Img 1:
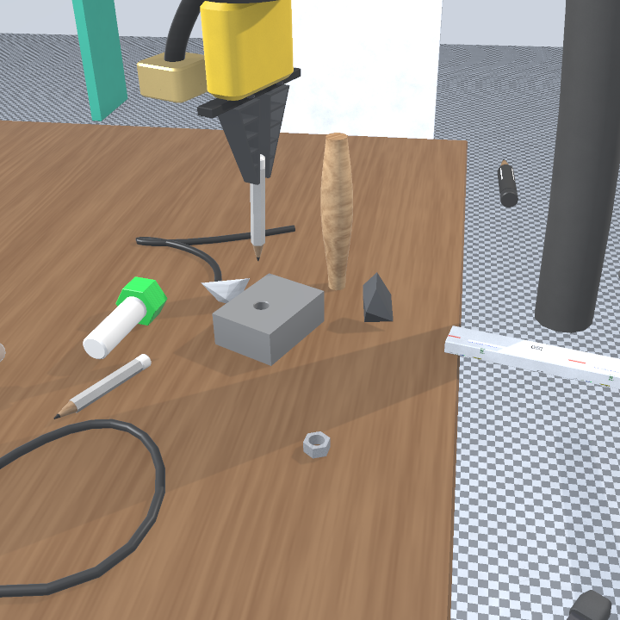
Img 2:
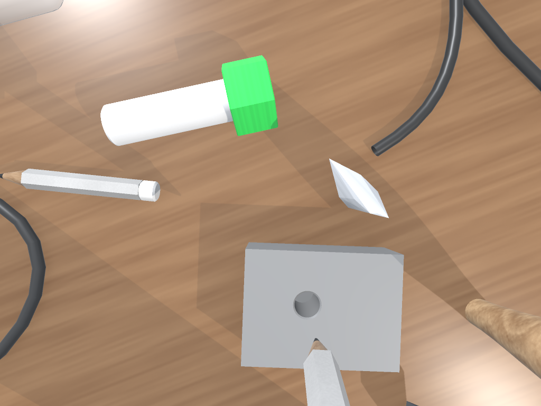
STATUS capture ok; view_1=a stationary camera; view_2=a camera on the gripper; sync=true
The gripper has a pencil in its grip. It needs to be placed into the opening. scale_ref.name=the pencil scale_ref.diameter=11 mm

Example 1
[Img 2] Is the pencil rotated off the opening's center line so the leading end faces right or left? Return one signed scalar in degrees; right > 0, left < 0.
4
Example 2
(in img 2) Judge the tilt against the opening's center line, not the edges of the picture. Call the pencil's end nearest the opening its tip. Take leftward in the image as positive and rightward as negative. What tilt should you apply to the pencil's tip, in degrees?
4°
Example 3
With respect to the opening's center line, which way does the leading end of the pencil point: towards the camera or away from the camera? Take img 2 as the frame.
Towards
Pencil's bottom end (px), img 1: (258, 260)
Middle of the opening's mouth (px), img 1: (261, 305)
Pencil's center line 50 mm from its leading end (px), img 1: (257, 203)
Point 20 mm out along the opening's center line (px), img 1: (260, 283)
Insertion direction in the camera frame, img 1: [0.02, 0.85, 0.53]
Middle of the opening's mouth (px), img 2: (307, 305)
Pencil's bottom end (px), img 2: (316, 339)
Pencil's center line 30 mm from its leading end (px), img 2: (326, 391)
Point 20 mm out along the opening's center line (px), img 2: (312, 318)
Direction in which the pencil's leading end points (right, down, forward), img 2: [0.04, -0.09, 1.00]
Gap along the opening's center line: 41.2 mm
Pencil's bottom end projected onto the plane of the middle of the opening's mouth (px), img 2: (304, 306)
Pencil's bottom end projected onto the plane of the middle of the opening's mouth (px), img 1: (260, 306)
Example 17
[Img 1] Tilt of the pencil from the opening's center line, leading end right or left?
Left
